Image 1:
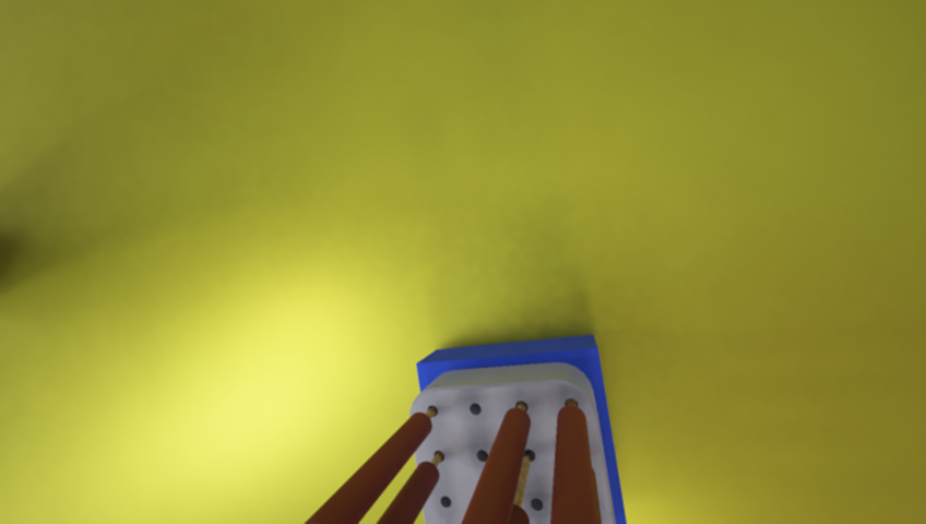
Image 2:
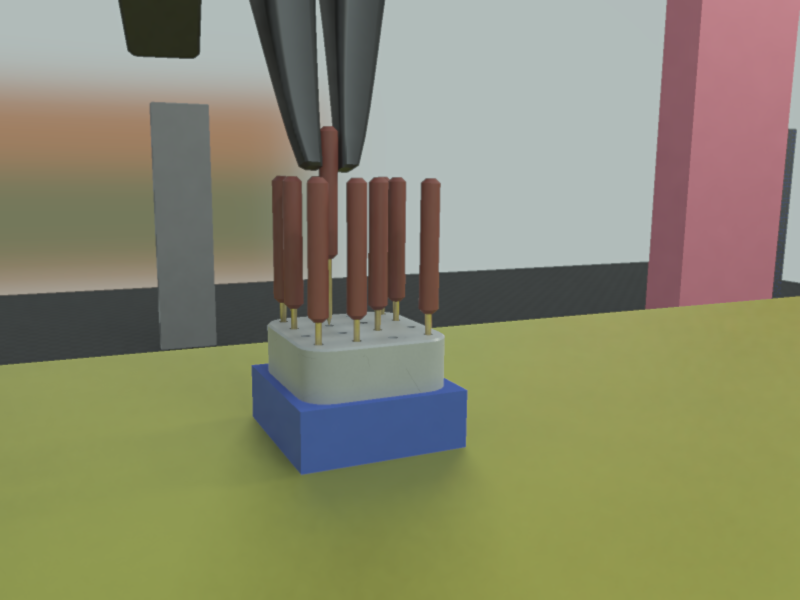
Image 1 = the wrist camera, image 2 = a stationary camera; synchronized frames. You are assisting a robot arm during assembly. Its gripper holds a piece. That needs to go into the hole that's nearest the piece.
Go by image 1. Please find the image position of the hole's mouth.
(529, 455)
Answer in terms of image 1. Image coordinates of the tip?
(527, 454)
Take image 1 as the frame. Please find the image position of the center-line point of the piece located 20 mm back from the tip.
(518, 494)
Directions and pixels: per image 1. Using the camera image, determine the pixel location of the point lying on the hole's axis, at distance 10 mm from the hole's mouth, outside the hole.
(525, 473)
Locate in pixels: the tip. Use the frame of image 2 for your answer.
(329, 325)
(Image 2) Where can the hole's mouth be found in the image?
(329, 325)
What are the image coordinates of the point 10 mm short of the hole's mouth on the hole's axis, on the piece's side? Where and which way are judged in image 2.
(329, 301)
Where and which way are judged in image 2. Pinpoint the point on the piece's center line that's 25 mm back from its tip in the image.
(328, 265)
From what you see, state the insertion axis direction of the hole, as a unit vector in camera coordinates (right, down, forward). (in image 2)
[-0.01, 0.99, 0.17]
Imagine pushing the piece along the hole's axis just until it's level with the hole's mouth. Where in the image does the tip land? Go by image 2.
(329, 325)
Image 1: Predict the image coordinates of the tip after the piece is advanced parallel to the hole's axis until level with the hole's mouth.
(527, 454)
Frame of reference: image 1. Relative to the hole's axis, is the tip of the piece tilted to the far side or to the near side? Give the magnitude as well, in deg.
0°
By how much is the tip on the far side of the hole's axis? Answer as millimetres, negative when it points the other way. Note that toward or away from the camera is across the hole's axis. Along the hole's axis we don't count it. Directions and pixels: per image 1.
-0.1
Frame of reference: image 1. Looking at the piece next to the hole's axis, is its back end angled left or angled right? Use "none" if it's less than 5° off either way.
none
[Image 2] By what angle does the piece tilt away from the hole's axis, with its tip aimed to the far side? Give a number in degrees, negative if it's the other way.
+1
